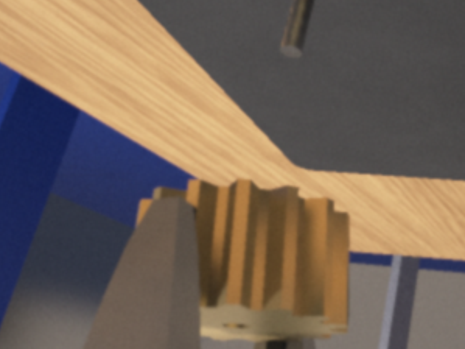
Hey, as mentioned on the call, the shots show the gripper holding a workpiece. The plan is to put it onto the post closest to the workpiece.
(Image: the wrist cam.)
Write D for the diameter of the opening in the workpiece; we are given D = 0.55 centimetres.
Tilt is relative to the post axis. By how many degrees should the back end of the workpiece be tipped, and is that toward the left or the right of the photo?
9°, toward the left.
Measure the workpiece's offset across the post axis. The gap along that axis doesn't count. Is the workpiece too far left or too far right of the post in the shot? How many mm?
Left, 0.7 mm
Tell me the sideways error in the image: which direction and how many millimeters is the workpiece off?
Left, 0.7 mm
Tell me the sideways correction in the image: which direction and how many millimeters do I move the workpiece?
Right, 0.7 mm
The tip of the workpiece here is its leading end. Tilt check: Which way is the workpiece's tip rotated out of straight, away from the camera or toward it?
The tip is rotated 5° away from the camera.
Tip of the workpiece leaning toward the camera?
No
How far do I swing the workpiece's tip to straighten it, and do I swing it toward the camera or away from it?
5°, toward the camera
